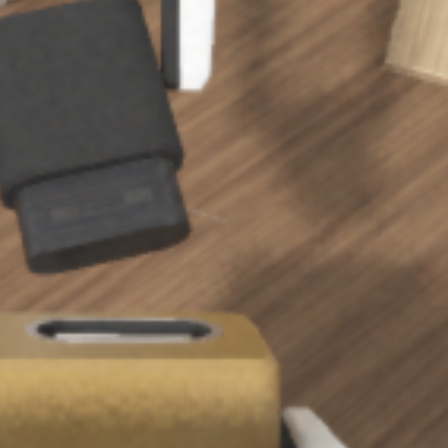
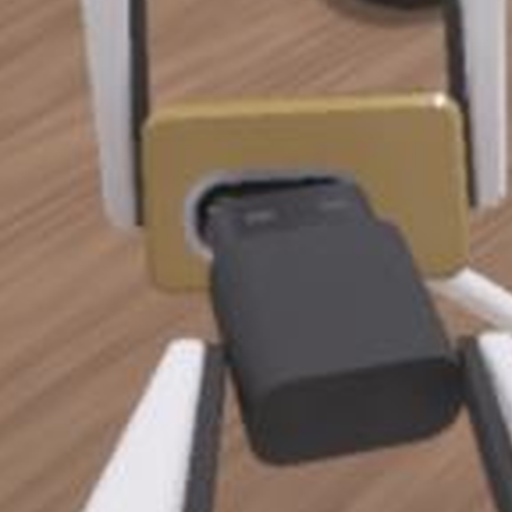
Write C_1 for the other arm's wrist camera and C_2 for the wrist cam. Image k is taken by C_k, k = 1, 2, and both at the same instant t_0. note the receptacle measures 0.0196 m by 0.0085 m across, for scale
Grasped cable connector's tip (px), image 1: [110, 250]
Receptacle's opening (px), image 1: [123, 329]
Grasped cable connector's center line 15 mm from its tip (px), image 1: [80, 129]
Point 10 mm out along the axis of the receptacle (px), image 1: [123, 238]
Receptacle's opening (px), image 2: [275, 215]
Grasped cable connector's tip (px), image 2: [288, 216]
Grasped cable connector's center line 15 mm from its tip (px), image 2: [321, 309]
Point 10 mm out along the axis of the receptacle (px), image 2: [275, 228]
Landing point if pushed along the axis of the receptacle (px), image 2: [288, 204]
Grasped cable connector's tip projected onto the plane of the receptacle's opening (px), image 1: [110, 332]
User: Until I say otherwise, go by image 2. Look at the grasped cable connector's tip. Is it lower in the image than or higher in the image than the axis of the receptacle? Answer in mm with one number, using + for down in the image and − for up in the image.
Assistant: -1.3
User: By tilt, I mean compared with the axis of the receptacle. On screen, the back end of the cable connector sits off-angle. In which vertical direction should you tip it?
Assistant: Up
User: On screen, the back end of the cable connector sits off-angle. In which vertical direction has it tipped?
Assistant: Down
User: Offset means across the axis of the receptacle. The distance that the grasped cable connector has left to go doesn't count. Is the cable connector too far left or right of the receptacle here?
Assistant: right
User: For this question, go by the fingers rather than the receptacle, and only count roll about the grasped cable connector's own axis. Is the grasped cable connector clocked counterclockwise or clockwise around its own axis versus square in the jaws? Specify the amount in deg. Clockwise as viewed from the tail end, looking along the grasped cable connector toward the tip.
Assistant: 2° clockwise
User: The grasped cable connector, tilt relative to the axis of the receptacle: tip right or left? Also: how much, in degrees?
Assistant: 13° left
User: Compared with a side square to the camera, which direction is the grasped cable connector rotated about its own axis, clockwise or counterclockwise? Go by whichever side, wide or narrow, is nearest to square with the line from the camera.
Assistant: Clockwise
